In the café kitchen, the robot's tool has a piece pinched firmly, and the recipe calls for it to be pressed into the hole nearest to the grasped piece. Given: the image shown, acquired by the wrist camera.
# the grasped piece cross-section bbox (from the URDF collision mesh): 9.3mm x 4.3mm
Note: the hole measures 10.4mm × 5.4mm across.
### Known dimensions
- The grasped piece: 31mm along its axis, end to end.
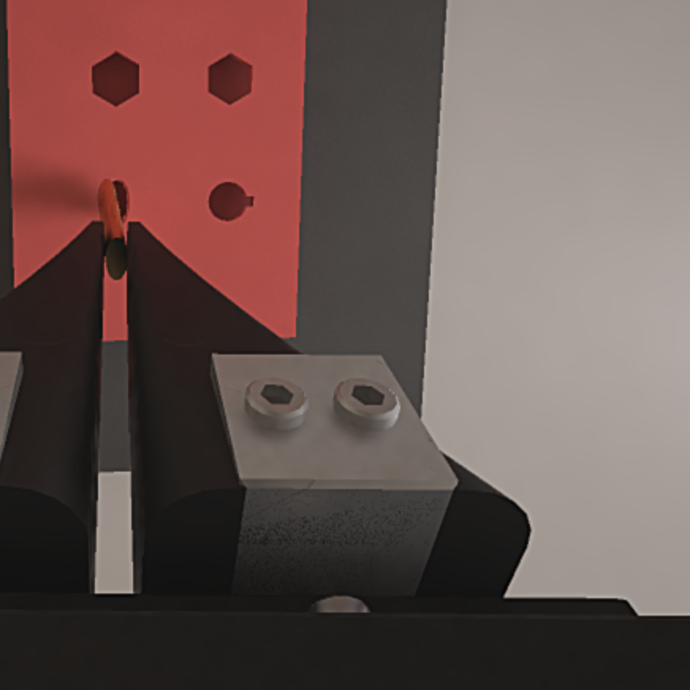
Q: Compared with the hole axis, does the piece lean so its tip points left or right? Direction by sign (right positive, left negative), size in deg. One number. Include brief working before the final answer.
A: Tip at [106, 197]
30 mm back along its center line: [116, 256]
If it were straight, that would be at [112, 203]
The difference has a component of 4.1 px right
At about 5.27 px/mm, that's 4.1 / 5.27 = 0.8 mm
Its rear end leans asin(0.8 / 30) = 2° that way, so its tip points left
So: -2
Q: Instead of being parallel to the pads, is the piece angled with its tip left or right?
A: Left
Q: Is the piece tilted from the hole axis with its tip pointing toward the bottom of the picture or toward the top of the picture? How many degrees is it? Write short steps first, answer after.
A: Tip at [106, 197]
30 mm back along its center line: [116, 256]
If it were straight, that would be at [112, 203]
The difference has a component of 54.1 px toward the bottom of the picture
At about 5.26 px/mm, that's 54.1 / 5.26 = 10.3 mm
Its rear end leans asin(10.3 / 30) = 20° that way, so its tip points toward the top of the picture
So: Up, 20°
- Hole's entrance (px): [116, 202]
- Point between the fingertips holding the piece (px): [115, 248]
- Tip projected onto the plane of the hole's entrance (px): [106, 196]
